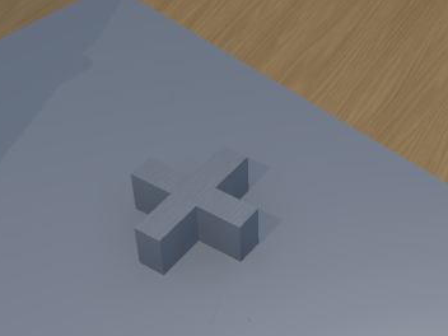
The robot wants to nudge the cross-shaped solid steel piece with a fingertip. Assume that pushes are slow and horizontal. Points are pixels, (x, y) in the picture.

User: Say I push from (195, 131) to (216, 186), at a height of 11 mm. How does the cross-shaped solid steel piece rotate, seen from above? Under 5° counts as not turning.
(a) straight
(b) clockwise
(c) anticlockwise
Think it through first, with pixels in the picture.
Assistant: In the picture, it goes mostly down.
The center of mass is at (194, 208).
The push's line passes right of the center of mass.
Pushing down, right of the center of mass, turns it clockwise.
Answer: b
